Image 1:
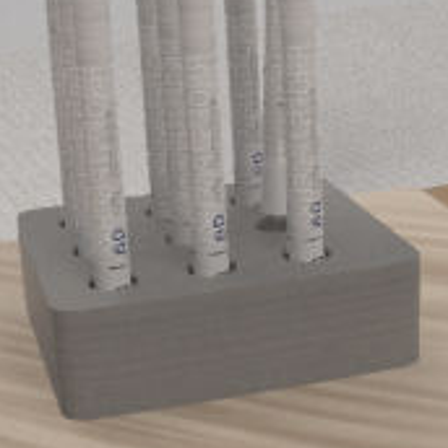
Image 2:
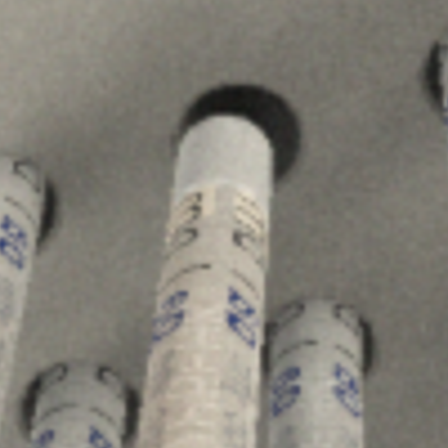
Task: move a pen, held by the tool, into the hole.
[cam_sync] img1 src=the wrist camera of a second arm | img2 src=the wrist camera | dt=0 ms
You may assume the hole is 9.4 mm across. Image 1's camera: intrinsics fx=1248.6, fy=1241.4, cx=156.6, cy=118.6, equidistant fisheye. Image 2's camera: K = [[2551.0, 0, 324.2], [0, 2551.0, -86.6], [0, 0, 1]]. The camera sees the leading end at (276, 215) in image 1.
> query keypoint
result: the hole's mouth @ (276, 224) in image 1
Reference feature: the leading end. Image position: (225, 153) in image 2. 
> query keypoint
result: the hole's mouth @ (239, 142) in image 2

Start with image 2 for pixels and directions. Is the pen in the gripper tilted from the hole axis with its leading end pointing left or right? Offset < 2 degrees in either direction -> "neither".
neither
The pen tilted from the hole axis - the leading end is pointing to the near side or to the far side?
Far side
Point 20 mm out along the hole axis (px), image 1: (272, 134)
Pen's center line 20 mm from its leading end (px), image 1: (278, 124)
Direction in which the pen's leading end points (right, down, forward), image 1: [0.00, 0.97, 0.23]
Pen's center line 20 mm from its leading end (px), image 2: (212, 278)
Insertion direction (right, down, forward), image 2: [0.00, -0.40, 0.92]
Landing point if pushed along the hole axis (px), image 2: (226, 142)
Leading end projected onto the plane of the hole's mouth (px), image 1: (276, 222)
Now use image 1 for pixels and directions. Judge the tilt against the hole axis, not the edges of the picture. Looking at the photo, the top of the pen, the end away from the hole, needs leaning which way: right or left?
left
